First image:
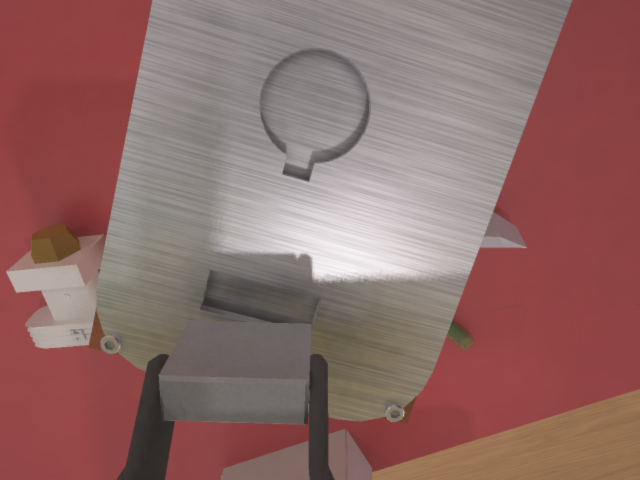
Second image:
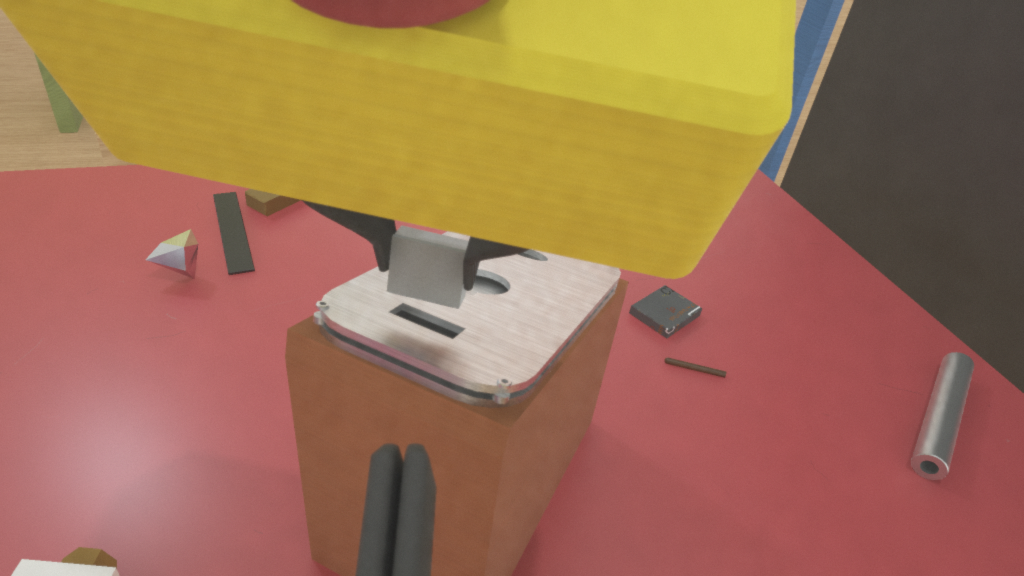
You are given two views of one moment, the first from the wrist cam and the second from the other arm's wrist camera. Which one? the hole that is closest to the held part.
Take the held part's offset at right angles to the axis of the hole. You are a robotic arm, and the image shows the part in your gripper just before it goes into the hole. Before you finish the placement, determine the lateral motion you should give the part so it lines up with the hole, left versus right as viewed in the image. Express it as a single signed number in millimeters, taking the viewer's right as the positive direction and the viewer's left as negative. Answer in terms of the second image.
+1.7 mm

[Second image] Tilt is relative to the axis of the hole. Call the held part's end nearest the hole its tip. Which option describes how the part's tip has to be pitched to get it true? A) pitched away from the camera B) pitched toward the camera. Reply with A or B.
B

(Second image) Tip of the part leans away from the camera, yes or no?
Yes

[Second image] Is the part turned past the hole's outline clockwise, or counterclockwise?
counterclockwise

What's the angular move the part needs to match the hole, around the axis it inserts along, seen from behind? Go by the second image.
14 degrees clockwise

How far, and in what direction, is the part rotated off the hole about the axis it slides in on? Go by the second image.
14 degrees counterclockwise

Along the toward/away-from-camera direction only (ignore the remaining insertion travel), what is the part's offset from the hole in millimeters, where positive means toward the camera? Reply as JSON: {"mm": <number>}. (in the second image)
{"mm": 3.2}

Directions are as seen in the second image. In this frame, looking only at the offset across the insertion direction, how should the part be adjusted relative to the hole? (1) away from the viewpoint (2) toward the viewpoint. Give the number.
1

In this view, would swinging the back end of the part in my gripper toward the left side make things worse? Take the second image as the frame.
Yes

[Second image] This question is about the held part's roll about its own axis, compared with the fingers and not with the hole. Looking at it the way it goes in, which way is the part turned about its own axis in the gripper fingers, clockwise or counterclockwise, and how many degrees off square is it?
2° clockwise

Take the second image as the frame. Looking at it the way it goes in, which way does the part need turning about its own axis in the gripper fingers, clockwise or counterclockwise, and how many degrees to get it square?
2° counterclockwise
